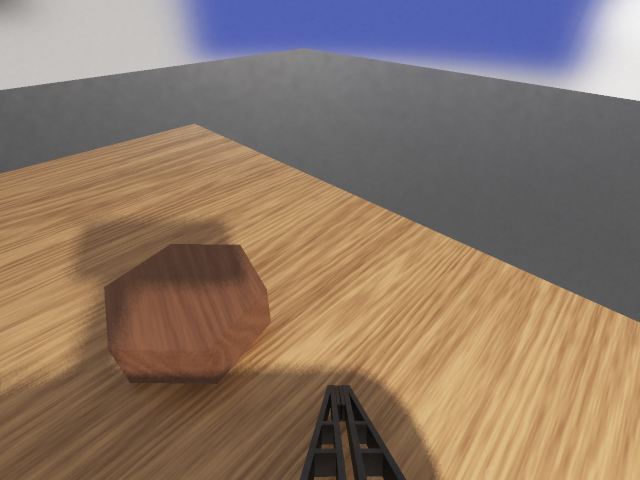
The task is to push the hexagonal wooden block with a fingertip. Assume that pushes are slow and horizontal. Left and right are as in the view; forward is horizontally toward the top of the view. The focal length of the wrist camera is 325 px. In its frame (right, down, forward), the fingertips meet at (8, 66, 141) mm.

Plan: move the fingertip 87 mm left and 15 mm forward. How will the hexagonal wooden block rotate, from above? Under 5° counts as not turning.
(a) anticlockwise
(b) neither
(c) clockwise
c
